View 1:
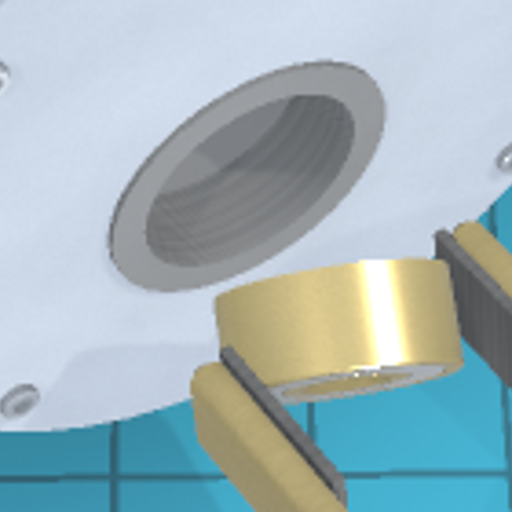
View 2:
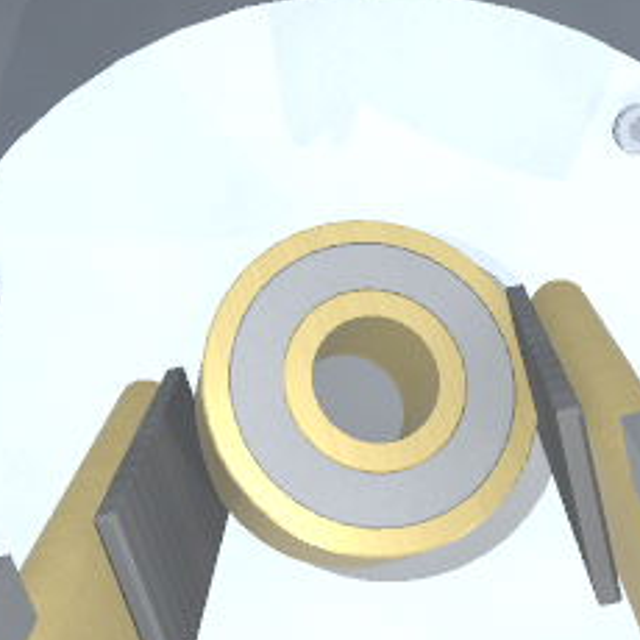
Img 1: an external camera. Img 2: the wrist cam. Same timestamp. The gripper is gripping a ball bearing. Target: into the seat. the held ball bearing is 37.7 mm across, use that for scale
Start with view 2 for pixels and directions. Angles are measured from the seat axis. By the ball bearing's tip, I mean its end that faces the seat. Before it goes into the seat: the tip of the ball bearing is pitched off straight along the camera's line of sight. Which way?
Away from the lens
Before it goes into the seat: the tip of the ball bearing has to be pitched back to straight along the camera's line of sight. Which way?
Toward the lens
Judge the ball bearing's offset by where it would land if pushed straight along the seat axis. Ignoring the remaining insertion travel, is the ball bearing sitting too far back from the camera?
No.
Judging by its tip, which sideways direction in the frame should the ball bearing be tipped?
Right
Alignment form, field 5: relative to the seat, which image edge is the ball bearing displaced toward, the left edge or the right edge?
Left edge
